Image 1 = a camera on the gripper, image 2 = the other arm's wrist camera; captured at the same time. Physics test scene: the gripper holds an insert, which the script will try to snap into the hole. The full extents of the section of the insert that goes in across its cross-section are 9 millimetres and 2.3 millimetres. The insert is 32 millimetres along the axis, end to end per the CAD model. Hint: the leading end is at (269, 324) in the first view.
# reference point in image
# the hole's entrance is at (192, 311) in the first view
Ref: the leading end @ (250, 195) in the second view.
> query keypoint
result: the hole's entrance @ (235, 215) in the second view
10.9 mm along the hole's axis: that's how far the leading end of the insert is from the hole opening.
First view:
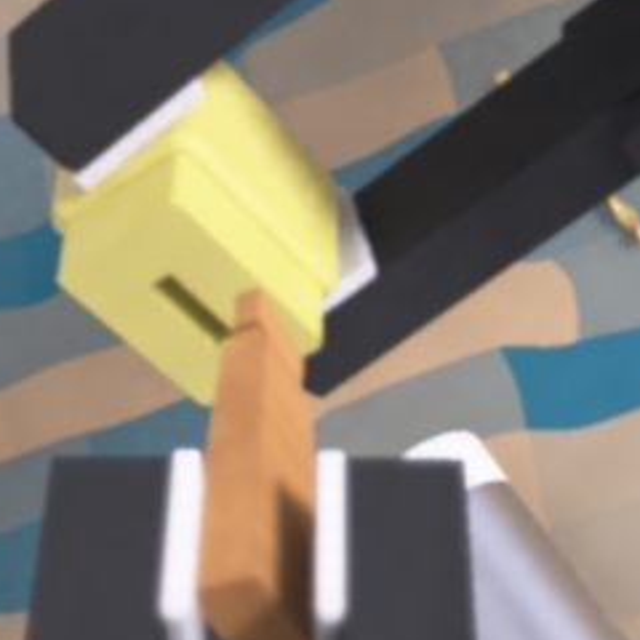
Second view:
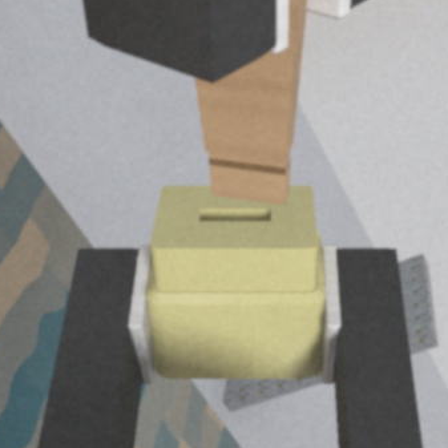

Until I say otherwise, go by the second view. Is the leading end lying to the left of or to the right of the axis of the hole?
right
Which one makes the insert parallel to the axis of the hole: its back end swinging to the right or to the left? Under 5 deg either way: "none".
none
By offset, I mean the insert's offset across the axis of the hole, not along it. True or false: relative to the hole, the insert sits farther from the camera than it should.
False
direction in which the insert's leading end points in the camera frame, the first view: [0.01, -0.77, 0.63]
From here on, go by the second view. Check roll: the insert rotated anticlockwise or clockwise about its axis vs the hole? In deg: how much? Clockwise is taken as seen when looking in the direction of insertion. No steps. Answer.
14 deg clockwise
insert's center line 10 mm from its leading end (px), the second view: (248, 118)
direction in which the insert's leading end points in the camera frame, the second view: [0.00, 0.78, 0.62]
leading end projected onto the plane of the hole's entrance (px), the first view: (272, 239)
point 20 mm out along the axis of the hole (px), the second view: (230, 80)
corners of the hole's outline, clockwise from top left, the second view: (200, 208), (270, 208), (270, 221), (199, 221)
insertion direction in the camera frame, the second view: [0.00, 0.78, 0.62]
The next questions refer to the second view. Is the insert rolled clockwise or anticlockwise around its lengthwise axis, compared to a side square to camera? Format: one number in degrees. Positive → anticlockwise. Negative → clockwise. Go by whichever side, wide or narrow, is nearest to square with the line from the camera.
-16
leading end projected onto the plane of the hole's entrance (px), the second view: (251, 267)
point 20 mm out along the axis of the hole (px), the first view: (178, 472)
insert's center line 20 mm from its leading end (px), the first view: (262, 503)
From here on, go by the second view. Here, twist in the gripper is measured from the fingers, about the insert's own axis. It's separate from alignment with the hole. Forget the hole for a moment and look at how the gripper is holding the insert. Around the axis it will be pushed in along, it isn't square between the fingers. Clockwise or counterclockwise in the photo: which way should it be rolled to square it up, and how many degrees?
clockwise, 23 degrees
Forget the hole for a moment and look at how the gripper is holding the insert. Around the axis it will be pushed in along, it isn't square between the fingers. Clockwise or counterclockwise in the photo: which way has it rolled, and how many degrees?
counterclockwise, 23 degrees
